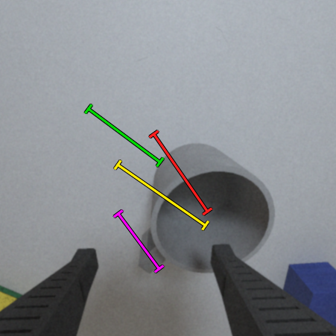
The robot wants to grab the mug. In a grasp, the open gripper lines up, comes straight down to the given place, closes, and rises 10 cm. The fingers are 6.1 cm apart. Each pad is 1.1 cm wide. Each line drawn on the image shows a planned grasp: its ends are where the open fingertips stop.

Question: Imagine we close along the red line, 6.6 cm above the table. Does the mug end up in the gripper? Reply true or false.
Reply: true
